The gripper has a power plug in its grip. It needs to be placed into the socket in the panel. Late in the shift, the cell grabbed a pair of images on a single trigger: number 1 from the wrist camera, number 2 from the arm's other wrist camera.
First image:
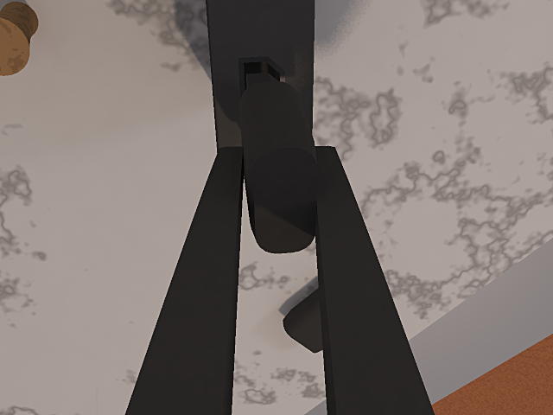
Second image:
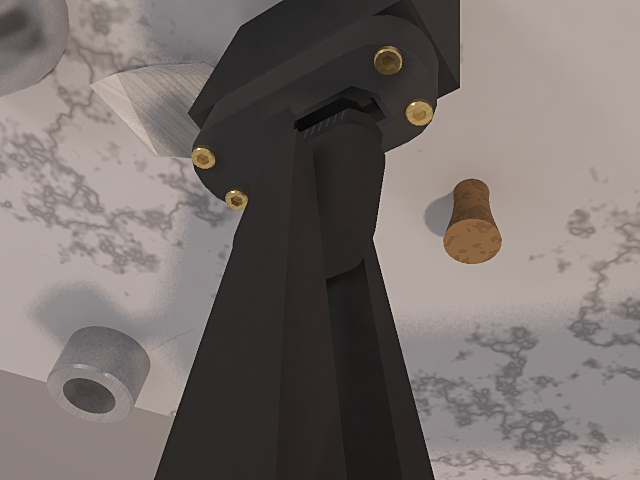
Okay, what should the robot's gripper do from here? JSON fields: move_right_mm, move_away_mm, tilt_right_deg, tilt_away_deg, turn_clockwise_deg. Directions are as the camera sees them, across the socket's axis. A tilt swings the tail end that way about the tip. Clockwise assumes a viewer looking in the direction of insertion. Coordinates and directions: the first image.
{"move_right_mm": 0.0, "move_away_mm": 0.0, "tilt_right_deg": 0, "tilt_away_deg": 0, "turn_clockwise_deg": 0}
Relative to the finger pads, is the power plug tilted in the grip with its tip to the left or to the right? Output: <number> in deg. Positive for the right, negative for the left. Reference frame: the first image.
-6
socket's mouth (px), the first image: (262, 102)
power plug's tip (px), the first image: (265, 114)
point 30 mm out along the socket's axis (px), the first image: (276, 164)
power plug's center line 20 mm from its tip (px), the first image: (274, 155)
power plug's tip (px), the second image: (329, 138)
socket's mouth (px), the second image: (333, 122)
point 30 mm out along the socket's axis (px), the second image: (310, 206)
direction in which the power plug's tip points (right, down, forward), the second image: [0.15, -0.62, 0.77]
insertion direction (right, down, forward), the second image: [0.15, -0.62, 0.77]
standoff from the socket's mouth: 6.4 mm
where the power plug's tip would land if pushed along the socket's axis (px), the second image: (333, 122)
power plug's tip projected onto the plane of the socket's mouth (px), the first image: (262, 102)
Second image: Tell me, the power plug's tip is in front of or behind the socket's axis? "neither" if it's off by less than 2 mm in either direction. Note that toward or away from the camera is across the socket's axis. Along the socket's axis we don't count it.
neither
